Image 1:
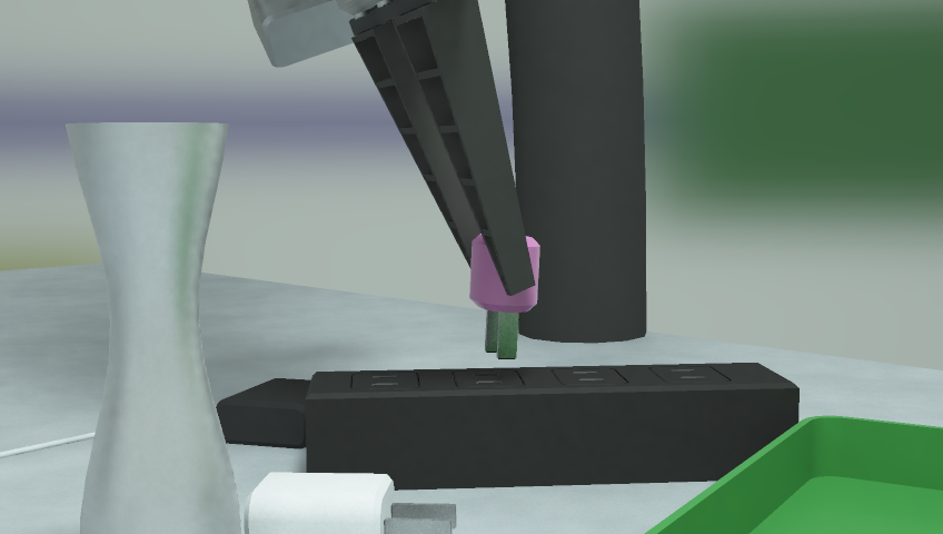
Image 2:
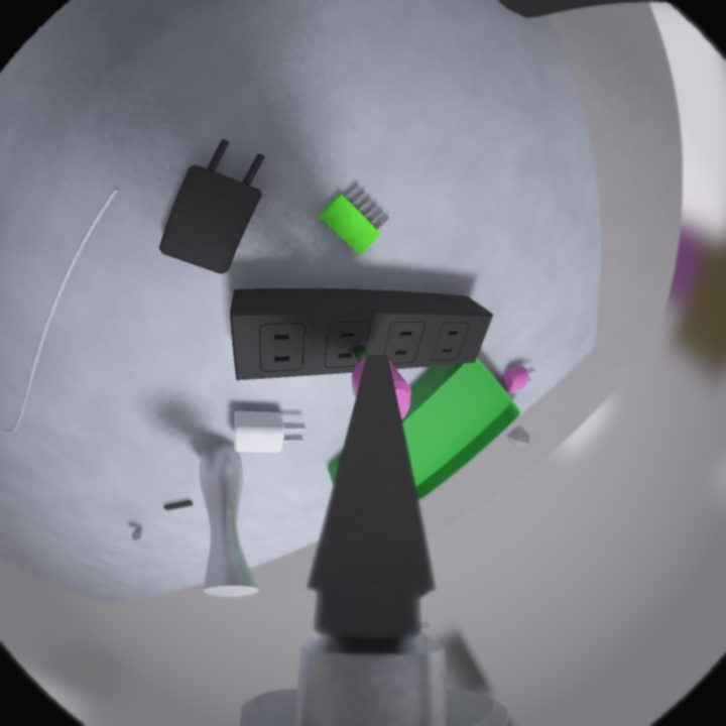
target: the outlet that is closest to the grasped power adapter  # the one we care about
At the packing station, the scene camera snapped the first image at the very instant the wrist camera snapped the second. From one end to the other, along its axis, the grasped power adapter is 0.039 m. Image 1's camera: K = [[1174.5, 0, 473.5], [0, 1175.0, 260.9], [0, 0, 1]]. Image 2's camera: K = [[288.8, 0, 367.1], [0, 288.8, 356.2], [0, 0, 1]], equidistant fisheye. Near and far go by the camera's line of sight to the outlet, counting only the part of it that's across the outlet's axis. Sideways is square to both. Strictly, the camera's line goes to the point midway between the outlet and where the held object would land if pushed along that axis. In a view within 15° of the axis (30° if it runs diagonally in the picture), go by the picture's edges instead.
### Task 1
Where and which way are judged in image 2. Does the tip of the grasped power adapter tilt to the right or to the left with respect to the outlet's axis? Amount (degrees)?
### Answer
Left, 3 degrees
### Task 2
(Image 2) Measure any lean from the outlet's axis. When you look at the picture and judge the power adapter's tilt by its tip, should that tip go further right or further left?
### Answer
The tip should go further right.
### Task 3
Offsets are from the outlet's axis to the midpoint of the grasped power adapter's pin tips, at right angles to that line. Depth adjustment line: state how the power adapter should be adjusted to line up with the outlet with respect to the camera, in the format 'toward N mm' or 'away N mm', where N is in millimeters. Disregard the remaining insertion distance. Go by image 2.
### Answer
toward 4 mm
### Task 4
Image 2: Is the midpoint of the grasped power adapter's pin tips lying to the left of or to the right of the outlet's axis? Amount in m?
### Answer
Right, 0.002 m
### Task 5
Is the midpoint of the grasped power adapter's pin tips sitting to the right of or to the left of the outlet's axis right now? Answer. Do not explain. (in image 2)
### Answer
Right
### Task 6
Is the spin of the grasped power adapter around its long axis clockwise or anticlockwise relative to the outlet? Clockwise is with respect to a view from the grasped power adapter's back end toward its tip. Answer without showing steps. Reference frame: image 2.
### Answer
Anticlockwise
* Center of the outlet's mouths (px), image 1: [487, 378]
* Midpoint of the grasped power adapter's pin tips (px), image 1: [500, 355]
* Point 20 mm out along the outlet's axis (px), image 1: [487, 318]
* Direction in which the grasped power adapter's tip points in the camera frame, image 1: [-0.05, 1.00, 0.09]
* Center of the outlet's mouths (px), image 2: [346, 345]
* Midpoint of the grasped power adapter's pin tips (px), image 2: [357, 357]
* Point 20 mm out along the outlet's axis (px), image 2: [358, 367]
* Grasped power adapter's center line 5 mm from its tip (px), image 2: [361, 363]
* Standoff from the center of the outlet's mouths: 0.008 m
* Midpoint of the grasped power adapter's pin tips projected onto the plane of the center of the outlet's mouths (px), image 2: [353, 349]
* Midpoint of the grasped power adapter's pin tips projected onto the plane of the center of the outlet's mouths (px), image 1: [500, 379]
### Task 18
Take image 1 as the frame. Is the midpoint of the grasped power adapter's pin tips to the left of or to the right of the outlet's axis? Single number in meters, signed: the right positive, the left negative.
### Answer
0.004
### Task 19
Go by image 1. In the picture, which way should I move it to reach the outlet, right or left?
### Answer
left
